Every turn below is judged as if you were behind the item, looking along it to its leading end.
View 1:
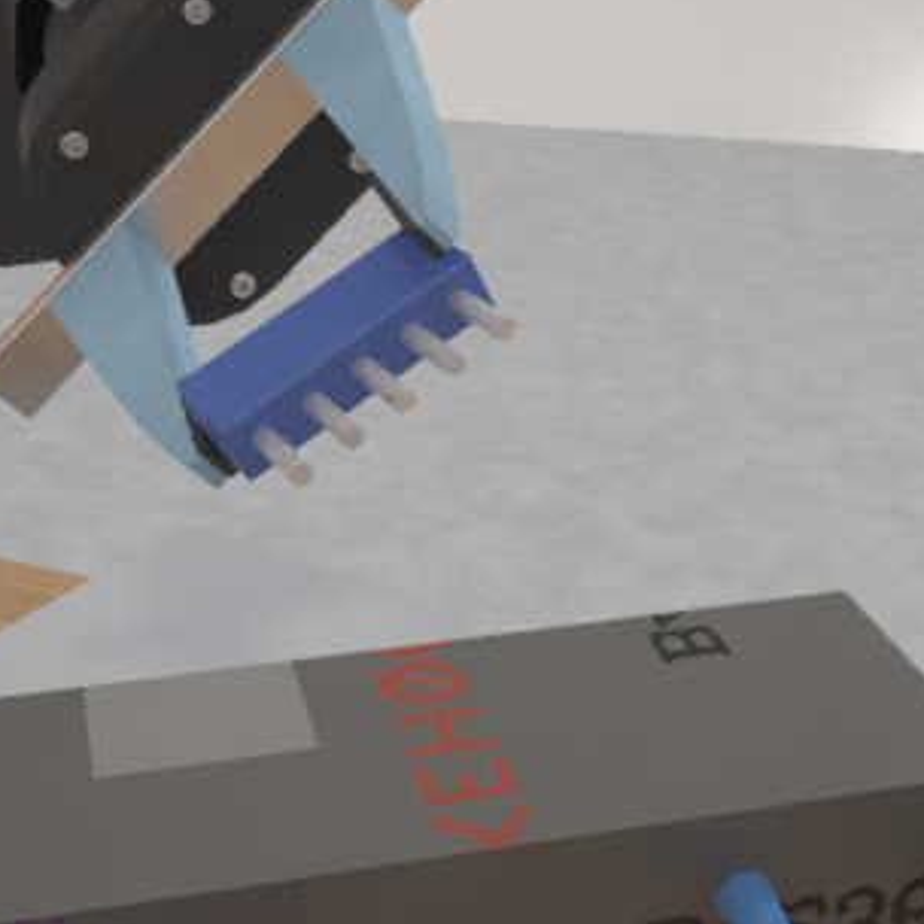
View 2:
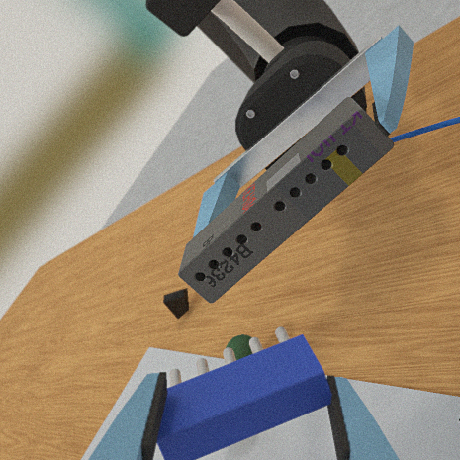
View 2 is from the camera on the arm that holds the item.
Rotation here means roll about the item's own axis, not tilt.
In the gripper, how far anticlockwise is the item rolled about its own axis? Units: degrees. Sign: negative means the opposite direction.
19
